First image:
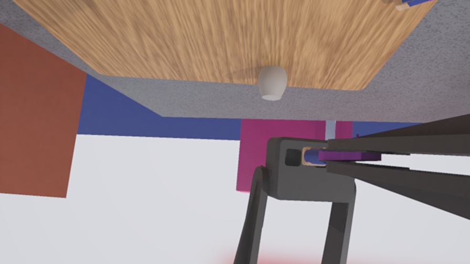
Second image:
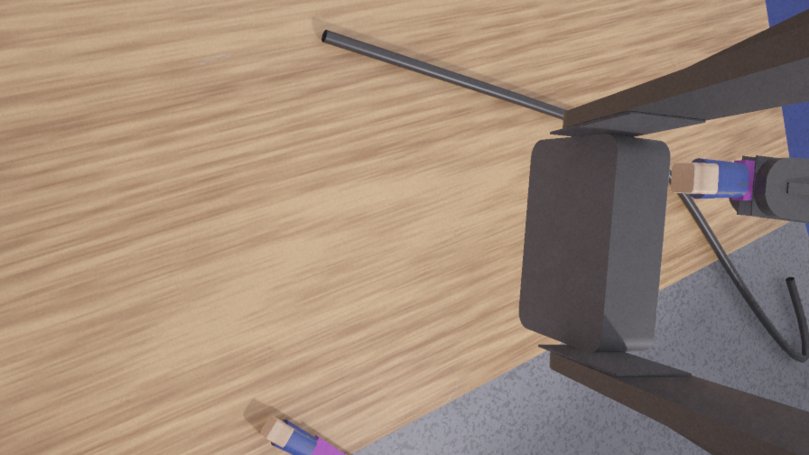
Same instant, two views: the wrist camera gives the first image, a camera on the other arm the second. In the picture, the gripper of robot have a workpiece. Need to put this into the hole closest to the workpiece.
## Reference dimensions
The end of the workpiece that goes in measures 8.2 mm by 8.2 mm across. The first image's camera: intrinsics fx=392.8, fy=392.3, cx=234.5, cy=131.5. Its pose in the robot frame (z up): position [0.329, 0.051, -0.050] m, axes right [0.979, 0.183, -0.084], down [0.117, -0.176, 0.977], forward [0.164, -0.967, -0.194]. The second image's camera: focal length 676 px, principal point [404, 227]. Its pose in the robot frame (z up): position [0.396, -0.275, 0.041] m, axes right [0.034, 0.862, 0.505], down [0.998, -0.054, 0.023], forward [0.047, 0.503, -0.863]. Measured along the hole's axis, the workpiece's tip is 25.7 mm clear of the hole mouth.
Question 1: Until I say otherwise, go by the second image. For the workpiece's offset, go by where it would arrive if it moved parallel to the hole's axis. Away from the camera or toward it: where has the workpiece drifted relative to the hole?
Away from it
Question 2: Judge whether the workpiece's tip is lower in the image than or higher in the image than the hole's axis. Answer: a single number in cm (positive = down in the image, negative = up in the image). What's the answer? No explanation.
-0.29
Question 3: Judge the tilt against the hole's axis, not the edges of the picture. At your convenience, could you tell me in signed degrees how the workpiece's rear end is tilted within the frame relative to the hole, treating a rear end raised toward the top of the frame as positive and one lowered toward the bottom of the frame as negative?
+3°
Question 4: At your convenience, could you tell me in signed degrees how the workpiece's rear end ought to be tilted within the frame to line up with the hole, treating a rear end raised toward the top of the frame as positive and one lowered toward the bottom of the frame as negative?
-3°
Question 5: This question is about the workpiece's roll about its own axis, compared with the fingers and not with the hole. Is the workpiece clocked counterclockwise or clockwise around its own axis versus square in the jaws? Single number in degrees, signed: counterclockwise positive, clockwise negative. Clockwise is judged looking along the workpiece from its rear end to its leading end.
0
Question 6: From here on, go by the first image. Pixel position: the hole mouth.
[293, 157]
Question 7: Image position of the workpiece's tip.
[310, 156]
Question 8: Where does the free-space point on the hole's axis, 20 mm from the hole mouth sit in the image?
[310, 159]
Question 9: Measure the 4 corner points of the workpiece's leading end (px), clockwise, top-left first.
[302, 147], [318, 148], [317, 165], [301, 164]
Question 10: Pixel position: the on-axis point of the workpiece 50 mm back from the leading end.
[371, 156]
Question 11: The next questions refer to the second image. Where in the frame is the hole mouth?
[606, 181]
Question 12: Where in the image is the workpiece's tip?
[682, 177]
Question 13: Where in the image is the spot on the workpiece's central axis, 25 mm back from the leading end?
[748, 180]
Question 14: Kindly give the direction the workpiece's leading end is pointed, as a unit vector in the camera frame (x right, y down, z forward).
[-0.91, 0.00, -0.41]
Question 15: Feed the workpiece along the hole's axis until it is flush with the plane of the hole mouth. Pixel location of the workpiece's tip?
[604, 170]
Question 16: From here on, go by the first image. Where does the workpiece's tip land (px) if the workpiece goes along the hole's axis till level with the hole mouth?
[288, 154]
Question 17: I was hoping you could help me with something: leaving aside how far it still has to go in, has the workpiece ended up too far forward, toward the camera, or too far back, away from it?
forward
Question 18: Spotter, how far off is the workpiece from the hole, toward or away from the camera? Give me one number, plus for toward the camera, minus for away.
+3.0 mm
